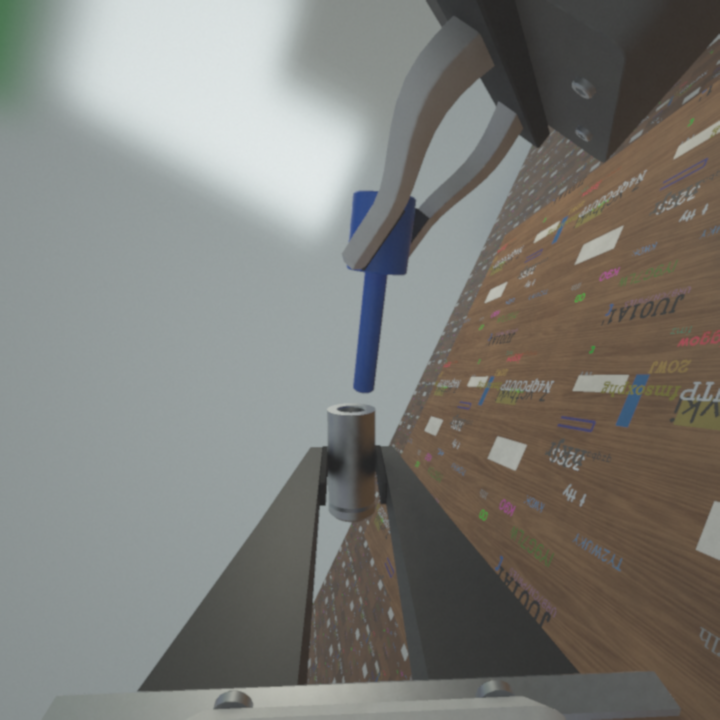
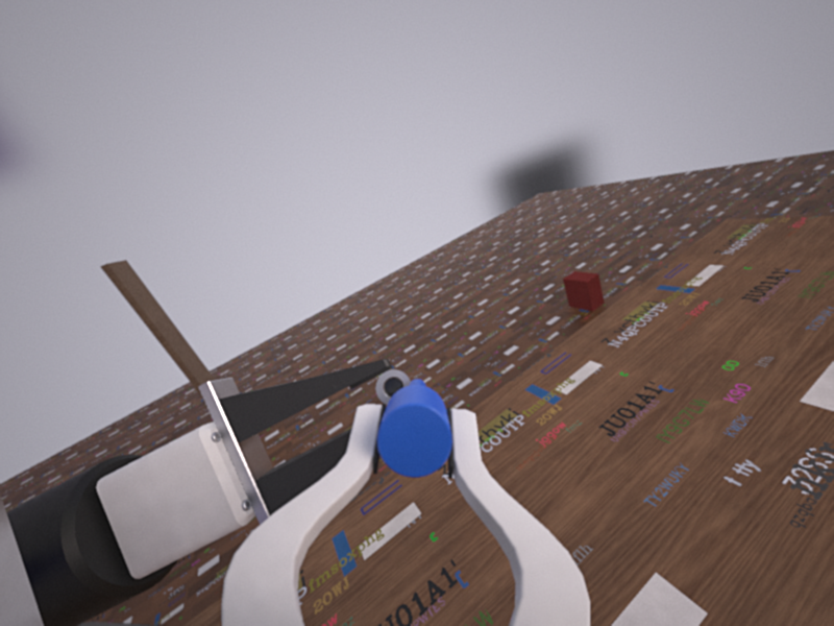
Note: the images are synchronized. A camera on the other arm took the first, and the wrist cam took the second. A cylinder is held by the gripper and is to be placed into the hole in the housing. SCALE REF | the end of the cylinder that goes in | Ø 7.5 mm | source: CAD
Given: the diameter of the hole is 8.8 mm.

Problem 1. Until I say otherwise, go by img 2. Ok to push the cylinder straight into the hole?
No. Swing the cylinder's back end 5 degrees right and 9 degrees toward the top of the picture, pivoting on its tip. Shift the cylinder 10.2 mm left. Then push it straight in.
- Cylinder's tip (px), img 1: (363, 390)
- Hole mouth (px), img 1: (351, 408)
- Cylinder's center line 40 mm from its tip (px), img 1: (376, 273)
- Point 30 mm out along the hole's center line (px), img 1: (350, 316)
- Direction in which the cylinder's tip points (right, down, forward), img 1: [-0.10, 0.96, 0.28]
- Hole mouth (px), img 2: (393, 387)
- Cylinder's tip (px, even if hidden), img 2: (417, 387)
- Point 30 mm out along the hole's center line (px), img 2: (395, 392)
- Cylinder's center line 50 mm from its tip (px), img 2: (415, 424)
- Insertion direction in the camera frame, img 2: [-0.08, 0.14, 0.99]
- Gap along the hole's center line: 4.2 mm
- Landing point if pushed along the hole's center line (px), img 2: (416, 386)
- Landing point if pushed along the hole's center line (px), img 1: (363, 402)
